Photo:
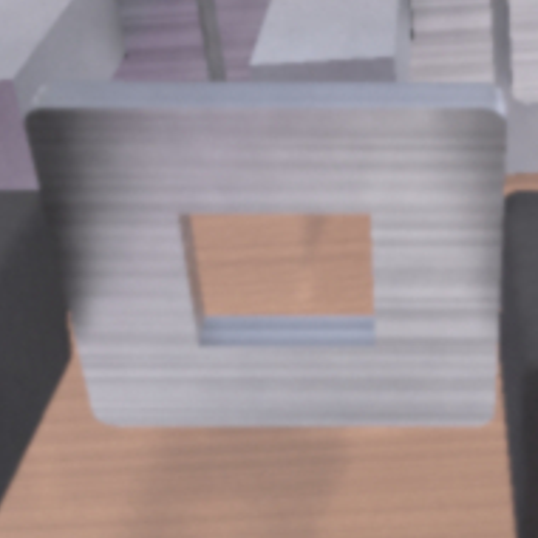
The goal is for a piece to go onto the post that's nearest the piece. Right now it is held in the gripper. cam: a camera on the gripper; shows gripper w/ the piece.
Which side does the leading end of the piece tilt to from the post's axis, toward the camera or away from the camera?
Toward

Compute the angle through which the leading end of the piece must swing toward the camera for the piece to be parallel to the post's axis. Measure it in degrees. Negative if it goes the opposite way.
-8.8

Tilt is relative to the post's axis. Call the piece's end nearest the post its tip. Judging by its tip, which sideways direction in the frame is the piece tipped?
Left

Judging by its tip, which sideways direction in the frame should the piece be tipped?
Right

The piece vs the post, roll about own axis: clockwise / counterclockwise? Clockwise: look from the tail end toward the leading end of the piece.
Clockwise

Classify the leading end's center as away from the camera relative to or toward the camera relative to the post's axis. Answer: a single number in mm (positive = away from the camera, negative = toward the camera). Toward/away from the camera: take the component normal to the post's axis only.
0.6

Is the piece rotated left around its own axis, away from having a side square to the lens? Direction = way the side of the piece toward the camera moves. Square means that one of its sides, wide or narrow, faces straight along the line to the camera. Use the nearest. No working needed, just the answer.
Yes
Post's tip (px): x=329, y=124
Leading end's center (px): x=285, y=252
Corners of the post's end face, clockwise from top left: x=249, y=64, x=394, y=56, x=405, y=180, x=267, y=188
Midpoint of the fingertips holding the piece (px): x=282, y=278
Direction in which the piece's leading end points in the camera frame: [0.00, -0.54, 0.84]
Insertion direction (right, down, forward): [0.00, -0.40, 0.92]

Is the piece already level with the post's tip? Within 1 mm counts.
No
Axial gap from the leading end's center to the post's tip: 27.7 mm
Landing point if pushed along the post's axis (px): x=310, y=125
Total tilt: 8.9 degrees
